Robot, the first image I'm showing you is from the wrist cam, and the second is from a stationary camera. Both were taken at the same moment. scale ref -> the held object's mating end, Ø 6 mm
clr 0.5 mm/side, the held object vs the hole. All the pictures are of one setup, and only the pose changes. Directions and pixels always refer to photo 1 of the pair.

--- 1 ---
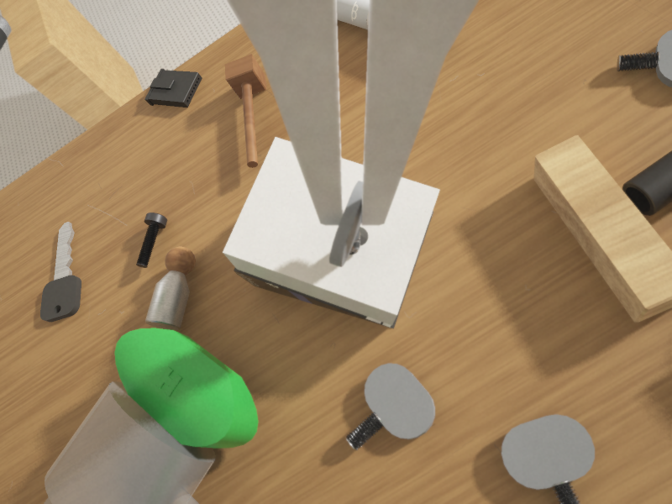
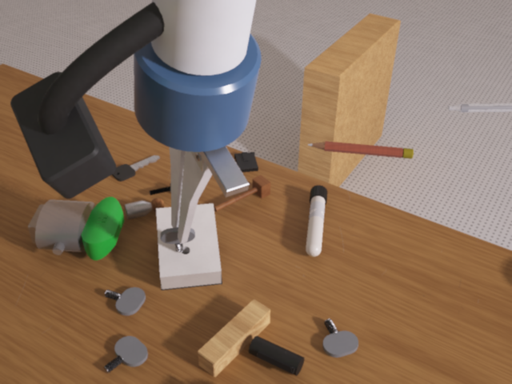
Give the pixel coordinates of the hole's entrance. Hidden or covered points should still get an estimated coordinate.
[358, 236]
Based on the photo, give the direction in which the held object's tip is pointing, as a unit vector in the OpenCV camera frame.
[0.03, 0.29, 0.96]

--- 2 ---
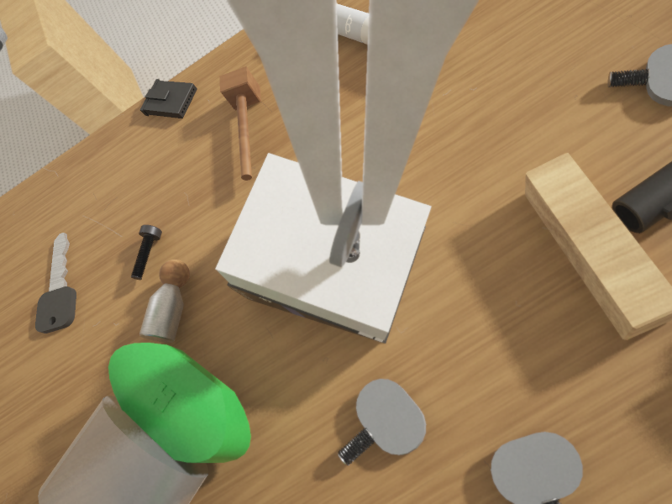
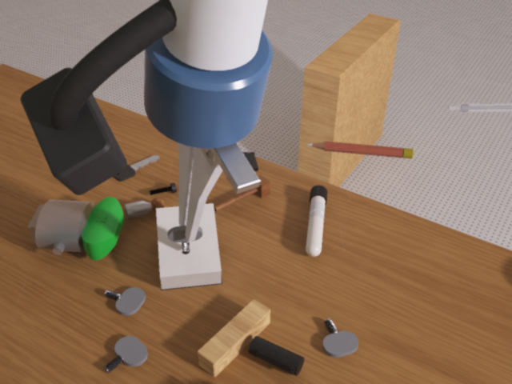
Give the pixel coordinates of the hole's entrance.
[349, 253]
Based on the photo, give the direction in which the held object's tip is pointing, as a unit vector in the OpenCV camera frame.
[0.02, 0.33, 0.94]

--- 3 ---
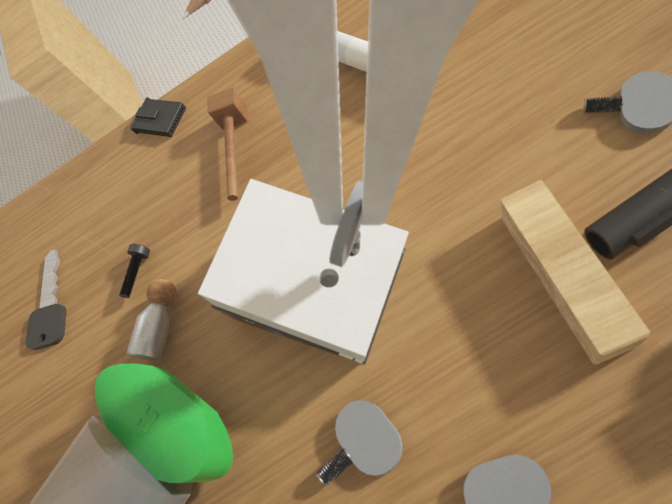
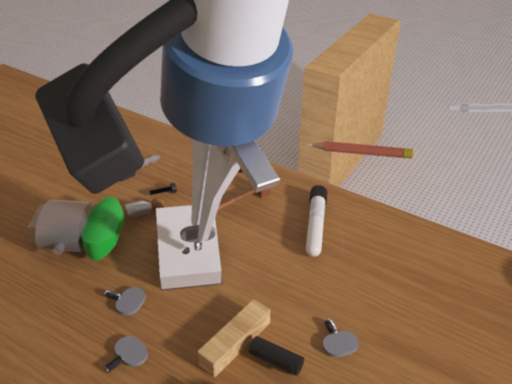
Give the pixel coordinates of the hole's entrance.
[328, 277]
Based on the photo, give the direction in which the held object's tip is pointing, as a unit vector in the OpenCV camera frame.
[0.03, 0.32, 0.95]

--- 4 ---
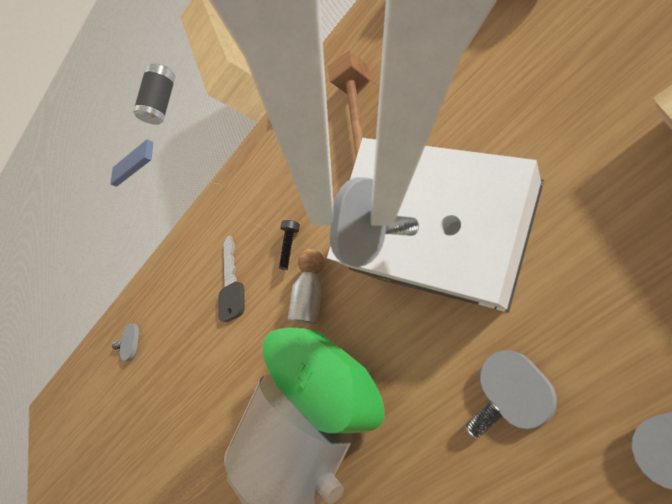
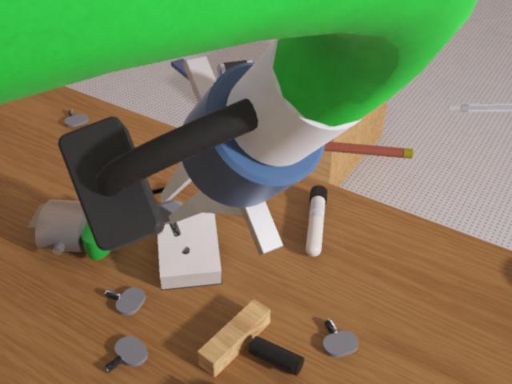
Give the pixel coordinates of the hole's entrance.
[450, 225]
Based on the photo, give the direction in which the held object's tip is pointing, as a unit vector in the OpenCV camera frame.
[0.80, 0.03, 0.60]

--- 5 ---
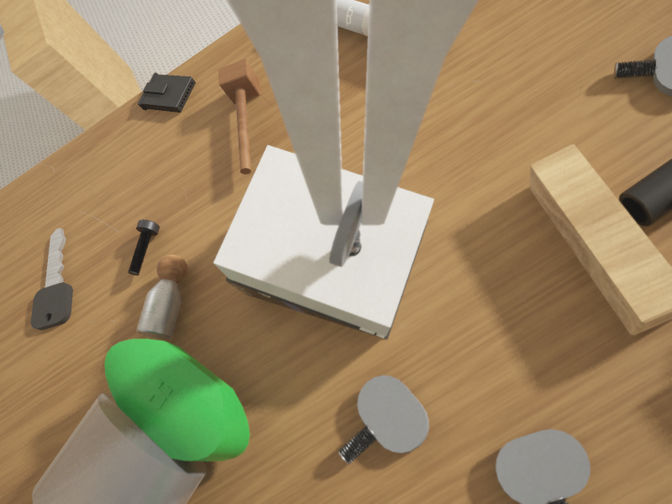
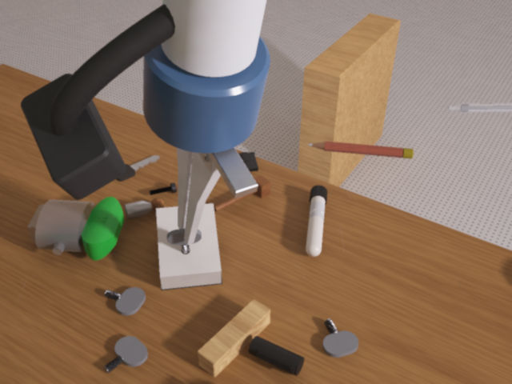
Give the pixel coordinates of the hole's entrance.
[350, 246]
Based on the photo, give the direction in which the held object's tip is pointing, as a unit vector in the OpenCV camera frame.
[0.03, 0.29, 0.96]

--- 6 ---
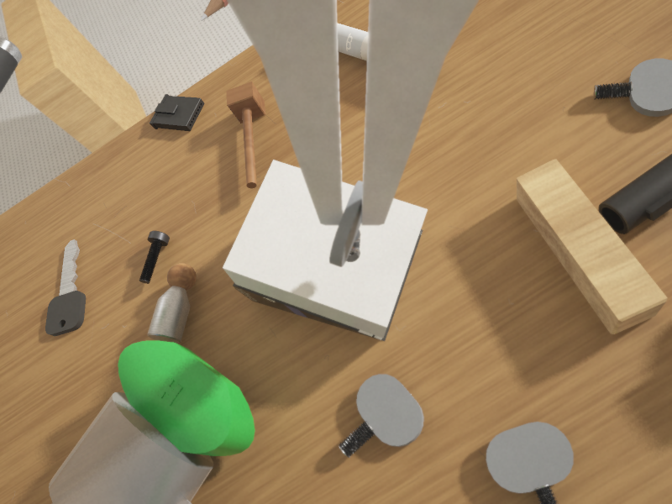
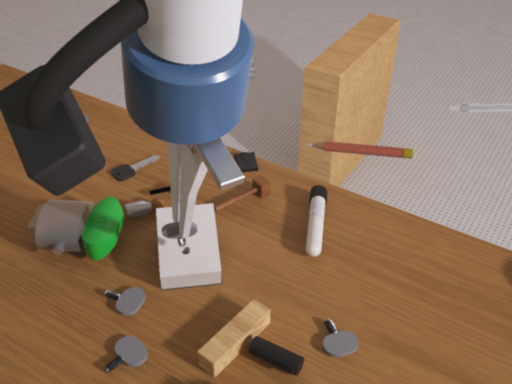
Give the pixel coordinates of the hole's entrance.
[350, 253]
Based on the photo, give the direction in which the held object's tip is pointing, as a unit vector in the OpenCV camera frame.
[0.03, 0.29, 0.96]
